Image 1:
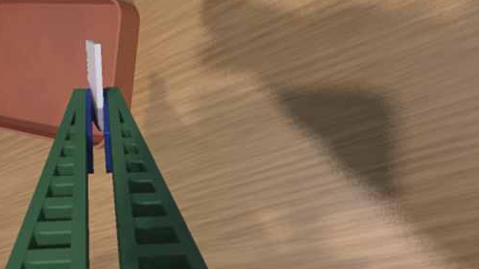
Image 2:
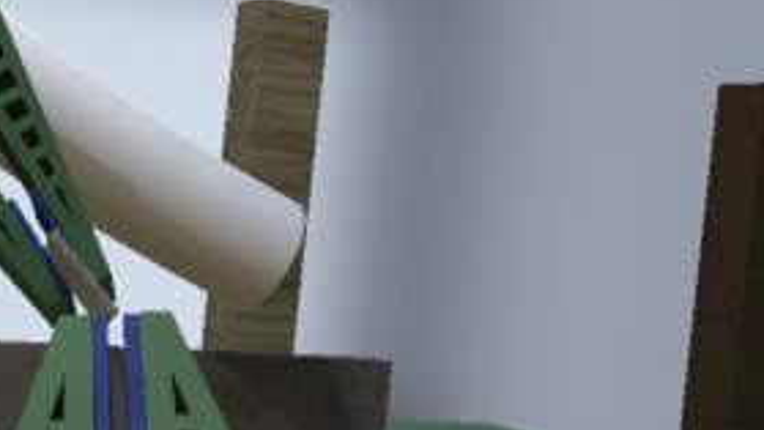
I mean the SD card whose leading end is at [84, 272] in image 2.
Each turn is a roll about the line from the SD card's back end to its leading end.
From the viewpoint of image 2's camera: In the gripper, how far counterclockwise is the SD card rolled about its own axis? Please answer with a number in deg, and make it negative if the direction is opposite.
8.4

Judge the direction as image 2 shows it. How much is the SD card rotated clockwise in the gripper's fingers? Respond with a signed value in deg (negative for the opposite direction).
-8.4

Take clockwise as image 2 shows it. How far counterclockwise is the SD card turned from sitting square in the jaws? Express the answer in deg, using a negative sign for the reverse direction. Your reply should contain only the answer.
8.4
